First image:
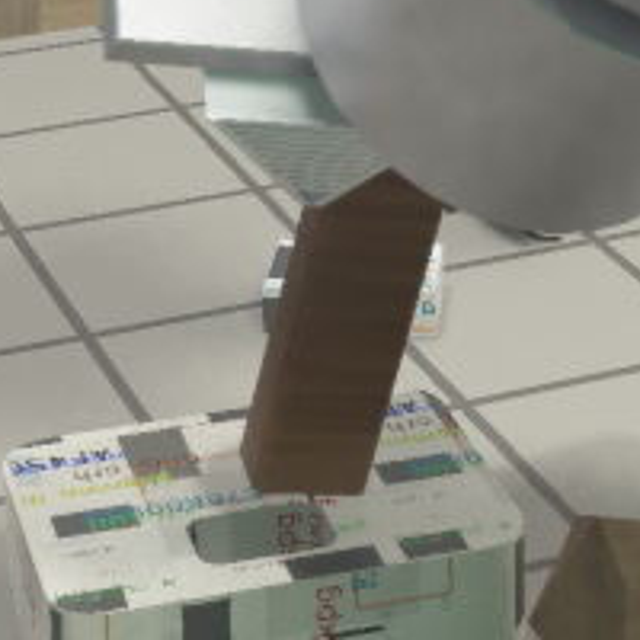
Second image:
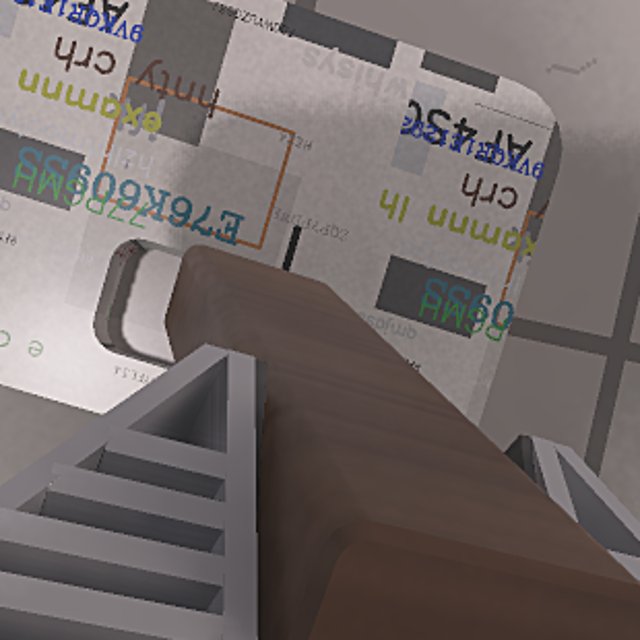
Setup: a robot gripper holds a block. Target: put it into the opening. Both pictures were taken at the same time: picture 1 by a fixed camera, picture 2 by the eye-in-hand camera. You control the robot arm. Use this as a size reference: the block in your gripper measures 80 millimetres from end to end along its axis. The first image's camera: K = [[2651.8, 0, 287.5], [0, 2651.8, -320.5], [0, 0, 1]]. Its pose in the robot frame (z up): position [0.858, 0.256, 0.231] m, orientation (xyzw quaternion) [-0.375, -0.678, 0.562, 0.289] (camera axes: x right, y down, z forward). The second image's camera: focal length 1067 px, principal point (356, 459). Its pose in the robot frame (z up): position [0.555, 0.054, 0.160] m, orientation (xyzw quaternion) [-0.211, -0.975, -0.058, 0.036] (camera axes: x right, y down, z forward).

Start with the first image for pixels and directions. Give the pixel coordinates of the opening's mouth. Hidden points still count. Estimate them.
(261, 532)
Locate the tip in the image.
(300, 473)
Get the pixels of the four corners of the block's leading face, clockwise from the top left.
(240, 451), (344, 454), (361, 496), (255, 493)
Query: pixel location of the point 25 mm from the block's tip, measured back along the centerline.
(338, 335)
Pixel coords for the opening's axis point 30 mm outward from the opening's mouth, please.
(254, 346)
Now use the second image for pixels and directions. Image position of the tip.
(249, 308)
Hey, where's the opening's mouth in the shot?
(187, 314)
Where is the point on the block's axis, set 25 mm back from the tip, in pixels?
(284, 364)
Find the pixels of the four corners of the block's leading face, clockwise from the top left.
(191, 246), (329, 289), (303, 366), (167, 328)
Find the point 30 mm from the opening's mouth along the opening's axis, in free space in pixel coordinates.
(167, 303)
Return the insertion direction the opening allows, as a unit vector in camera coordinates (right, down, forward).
[-0.09, -0.10, 0.99]
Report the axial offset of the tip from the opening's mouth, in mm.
7.0
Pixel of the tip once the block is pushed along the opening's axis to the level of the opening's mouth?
(249, 310)
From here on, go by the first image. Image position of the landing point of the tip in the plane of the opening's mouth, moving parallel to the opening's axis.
(302, 516)
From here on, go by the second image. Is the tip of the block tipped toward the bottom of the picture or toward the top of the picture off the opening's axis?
Up
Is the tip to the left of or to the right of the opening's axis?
Right
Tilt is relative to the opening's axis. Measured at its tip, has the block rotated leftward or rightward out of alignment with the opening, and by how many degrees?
Leftward, 7.9°
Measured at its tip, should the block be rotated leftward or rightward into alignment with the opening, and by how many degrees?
Rightward, 7.9°
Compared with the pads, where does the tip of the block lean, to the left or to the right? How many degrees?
0.0°
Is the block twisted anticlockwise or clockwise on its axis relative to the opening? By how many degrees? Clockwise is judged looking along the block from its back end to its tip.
0.0°
